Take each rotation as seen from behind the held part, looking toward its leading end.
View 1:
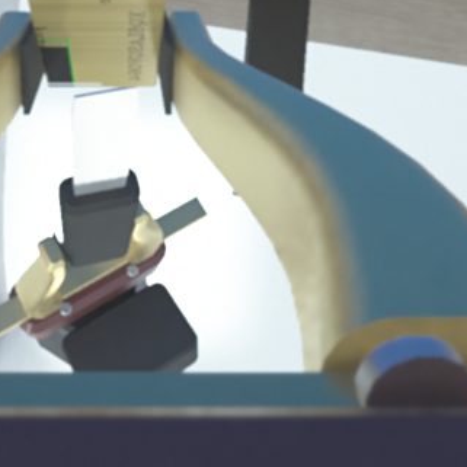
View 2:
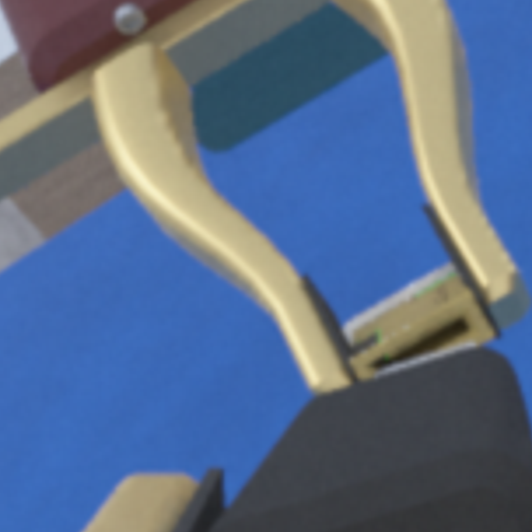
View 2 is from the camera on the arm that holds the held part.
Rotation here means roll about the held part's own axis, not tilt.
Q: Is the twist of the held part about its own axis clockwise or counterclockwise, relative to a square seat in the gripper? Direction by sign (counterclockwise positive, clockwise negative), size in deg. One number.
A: 17
